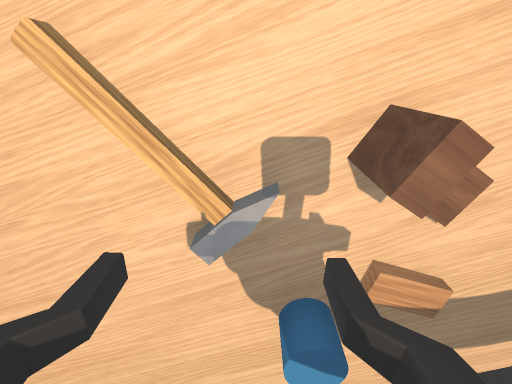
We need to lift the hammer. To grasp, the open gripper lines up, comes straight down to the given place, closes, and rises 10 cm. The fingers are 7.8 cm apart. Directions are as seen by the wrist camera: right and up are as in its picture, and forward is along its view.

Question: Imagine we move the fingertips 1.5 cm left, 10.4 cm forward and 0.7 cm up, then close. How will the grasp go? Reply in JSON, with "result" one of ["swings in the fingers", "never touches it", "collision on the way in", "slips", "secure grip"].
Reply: {"result": "secure grip"}
